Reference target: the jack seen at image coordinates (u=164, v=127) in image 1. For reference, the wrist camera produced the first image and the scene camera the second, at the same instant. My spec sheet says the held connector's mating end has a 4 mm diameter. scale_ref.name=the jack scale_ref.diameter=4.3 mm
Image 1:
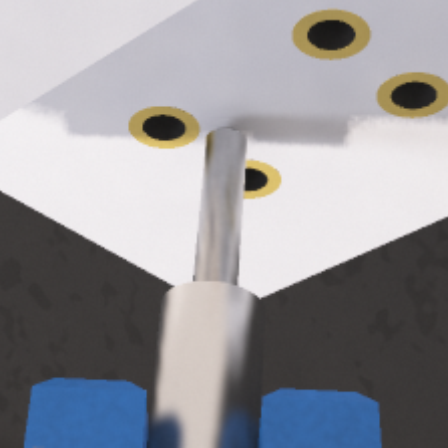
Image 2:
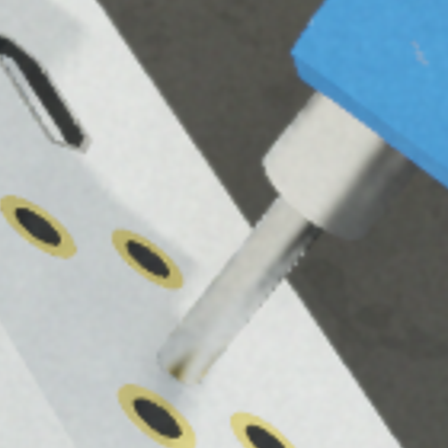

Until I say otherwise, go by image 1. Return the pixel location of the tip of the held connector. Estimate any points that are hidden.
[227, 135]
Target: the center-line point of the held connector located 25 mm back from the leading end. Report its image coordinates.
[207, 385]
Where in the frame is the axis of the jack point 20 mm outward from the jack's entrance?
[151, 318]
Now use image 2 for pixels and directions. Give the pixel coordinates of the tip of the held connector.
[174, 371]
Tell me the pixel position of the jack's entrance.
[157, 418]
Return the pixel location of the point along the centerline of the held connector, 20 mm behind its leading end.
[332, 175]
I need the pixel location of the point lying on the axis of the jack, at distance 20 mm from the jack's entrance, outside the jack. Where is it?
[320, 214]
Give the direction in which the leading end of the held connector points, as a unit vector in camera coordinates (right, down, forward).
[-0.60, 0.66, 0.46]
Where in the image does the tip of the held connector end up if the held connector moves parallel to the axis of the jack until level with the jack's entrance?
[165, 382]
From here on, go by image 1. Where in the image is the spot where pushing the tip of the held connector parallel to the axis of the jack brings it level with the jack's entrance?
[227, 125]
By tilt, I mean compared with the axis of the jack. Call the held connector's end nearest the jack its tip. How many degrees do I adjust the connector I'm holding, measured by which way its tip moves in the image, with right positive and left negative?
-3°
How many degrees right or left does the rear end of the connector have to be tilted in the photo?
3° right.
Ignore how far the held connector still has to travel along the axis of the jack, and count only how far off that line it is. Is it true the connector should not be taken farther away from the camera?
No
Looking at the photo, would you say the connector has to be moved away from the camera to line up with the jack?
Yes
